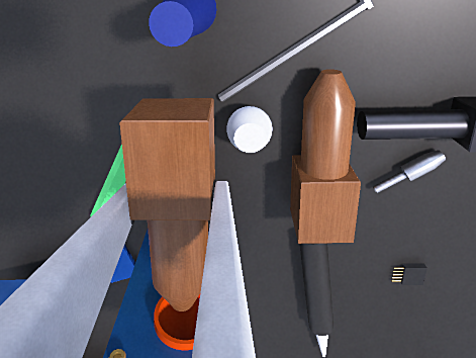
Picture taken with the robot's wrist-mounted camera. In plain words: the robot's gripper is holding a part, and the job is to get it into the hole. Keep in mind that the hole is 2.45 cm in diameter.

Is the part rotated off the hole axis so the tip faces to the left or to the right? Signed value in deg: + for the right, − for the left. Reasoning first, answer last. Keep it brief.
Tip at (182, 302)
50 mm back along its center line: (176, 196)
If it were straight, that would be at (188, 202)
The difference has a component of 12.1 px to the left
At about 2.73 px/mm, that's 12.1 / 2.73 = 4.4 mm
Its back end leans asin(4.4 / 50) = 5° that way, so its tip points to the right
Final answer: 5
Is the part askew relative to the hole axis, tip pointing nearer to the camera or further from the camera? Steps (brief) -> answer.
Tip at (182, 302)
50 mm back along its center line: (176, 196)
If it were straight, that would be at (188, 202)
The difference has a component of 6.6 px further from the camera
At about 1.63 px/mm, that's 6.6 / 1.63 = 4.0 mm
Its back end leans asin(4.0 / 50) = 5° that way, so its tip points nearer to the camera
Final answer: Nearer
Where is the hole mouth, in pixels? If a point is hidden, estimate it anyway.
(187, 312)
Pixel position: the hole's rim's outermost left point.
(158, 312)
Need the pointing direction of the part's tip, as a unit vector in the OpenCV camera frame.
[0.00, 0.95, 0.30]
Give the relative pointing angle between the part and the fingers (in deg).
90
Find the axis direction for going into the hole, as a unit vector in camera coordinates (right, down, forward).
[-0.09, 0.92, 0.37]
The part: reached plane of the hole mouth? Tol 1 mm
No
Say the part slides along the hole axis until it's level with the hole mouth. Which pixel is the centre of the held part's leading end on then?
(182, 314)
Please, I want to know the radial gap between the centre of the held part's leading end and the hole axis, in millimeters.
2.3
